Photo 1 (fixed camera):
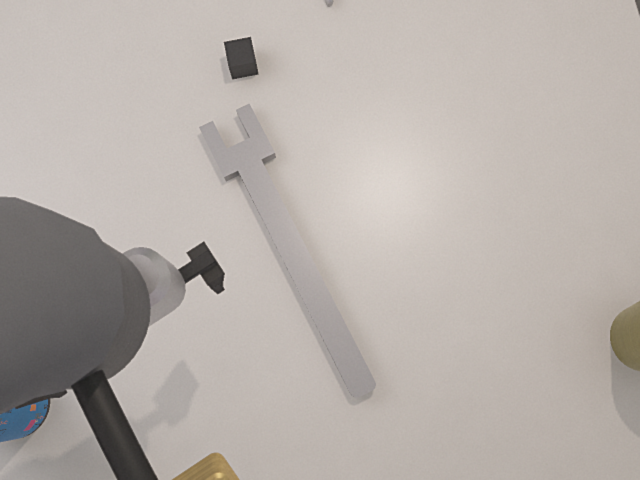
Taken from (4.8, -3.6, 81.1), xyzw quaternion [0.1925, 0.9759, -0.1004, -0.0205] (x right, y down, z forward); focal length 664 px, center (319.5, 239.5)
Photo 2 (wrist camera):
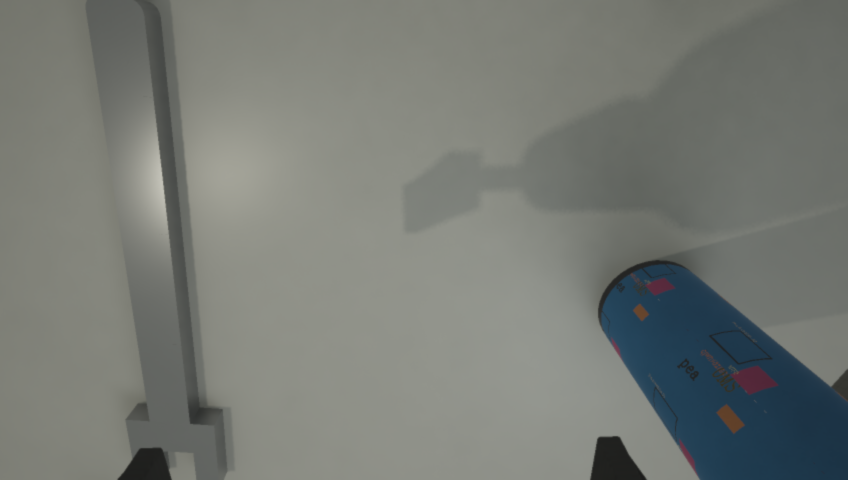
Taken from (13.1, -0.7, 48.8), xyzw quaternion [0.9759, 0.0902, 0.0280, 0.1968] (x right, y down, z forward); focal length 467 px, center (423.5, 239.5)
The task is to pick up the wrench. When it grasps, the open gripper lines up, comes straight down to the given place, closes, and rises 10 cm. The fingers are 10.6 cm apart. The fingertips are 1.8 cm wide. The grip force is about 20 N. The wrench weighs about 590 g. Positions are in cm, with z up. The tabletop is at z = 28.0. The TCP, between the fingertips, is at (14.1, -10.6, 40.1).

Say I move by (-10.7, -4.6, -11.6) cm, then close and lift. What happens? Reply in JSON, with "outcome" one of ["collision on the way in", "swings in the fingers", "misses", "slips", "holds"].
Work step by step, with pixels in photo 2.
Open fingertips: (64, 316) and (278, 312)
Their height above the table: 0.5 cm
Way in: clear.
The fingers overlap it by 0.7 cm from their tips.
Width at the pads: 2.2 cm
Once gripped, the pads press on it about 5° from head-on.
Weight: about 590 g
Center of mass: (162, 310), 0.3 cm horizontally from the middle of where it's gripped
The pads can hold that.
Answer: {"outcome": "holds"}

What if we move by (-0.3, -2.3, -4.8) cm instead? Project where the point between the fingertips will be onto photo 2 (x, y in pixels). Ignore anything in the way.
(373, 406)
